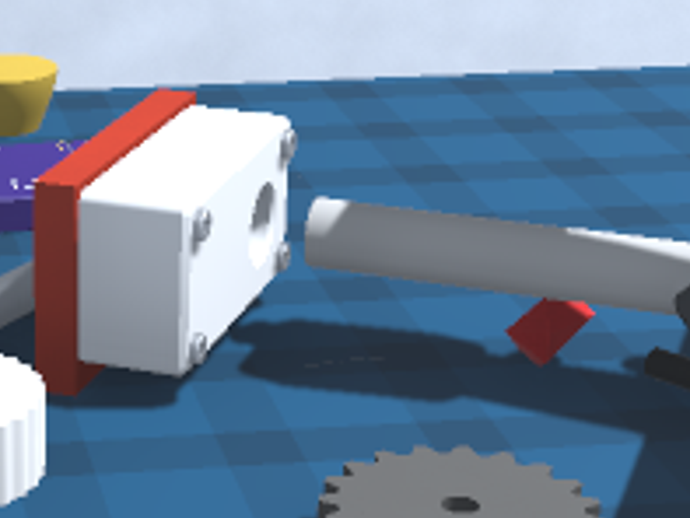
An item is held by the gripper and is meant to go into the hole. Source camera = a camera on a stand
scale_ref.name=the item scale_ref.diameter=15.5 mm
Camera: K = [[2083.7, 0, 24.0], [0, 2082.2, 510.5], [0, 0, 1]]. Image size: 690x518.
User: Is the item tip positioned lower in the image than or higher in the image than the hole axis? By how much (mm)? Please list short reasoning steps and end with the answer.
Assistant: Tip at (314, 232), hole at (263, 224)
Gap along the axis ≈ 12.2 mm
Pushed straight in, it lands at (262, 225)
Its miss has a component of 1.2 px down in the image
Scale that way ≈ 4.44 px/mm
Offset = 1.2 / 4.44 = 0.3 mm
Answer: 0.3 mm lower

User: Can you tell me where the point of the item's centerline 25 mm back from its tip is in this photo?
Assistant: (423, 246)

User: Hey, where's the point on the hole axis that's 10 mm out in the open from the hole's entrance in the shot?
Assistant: (305, 229)

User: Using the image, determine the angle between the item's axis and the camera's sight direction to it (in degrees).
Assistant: 76

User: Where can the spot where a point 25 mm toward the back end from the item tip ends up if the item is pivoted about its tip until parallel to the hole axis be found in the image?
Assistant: (423, 246)
